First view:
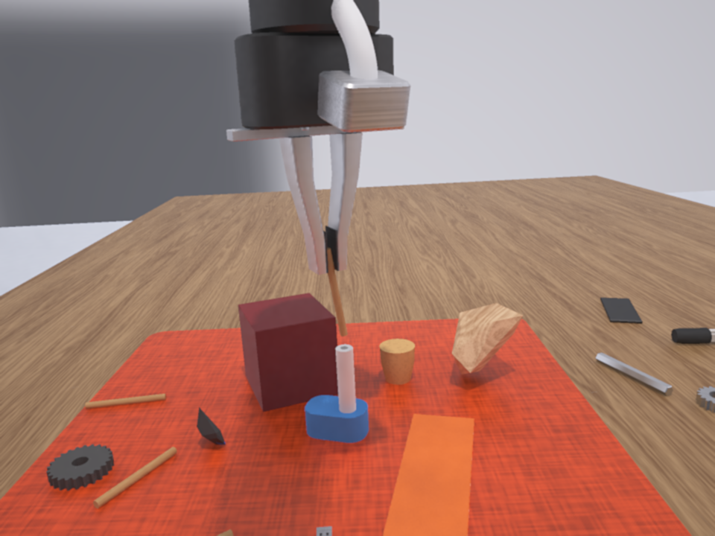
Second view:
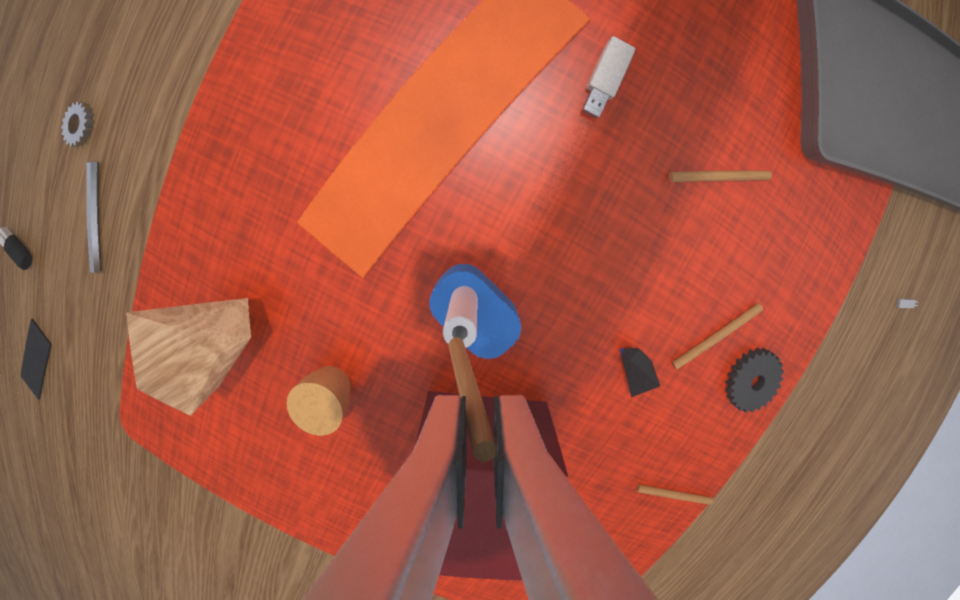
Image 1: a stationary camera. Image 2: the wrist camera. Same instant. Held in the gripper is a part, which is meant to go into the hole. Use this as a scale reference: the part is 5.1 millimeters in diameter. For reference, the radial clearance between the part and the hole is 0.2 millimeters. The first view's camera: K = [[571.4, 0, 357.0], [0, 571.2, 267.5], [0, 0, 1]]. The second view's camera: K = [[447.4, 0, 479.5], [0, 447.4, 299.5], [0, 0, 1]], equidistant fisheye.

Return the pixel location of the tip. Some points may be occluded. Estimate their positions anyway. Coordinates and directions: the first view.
[344, 334]
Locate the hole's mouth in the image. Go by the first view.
[344, 347]
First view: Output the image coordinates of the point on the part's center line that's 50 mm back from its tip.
[329, 265]
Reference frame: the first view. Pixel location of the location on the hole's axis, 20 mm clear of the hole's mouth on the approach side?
[342, 320]
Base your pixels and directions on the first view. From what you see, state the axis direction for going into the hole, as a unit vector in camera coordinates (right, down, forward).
[0.05, 0.96, 0.27]
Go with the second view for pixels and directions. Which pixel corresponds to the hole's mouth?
[459, 333]
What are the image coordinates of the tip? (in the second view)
[456, 344]
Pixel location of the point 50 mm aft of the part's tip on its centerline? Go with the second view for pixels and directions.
[477, 422]
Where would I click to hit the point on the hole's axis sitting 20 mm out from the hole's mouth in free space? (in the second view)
[457, 354]
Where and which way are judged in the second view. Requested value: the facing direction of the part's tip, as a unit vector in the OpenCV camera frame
[-0.14, -0.26, 0.96]
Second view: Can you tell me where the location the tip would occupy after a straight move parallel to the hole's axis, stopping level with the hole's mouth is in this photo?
[457, 335]
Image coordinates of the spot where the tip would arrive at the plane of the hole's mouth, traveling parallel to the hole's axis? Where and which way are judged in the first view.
[344, 347]
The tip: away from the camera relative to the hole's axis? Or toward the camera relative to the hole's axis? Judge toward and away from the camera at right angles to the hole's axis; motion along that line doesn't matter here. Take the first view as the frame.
Away
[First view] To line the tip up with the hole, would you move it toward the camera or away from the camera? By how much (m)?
Toward, 0.0011 m
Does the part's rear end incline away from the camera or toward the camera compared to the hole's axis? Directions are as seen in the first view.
Toward
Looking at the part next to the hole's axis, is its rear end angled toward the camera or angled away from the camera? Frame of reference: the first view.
Toward
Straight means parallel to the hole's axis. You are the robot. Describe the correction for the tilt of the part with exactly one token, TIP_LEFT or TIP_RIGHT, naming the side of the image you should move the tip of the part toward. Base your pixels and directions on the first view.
TIP_LEFT
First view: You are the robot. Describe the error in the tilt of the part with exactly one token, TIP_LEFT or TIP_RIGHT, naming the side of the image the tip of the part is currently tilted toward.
TIP_RIGHT
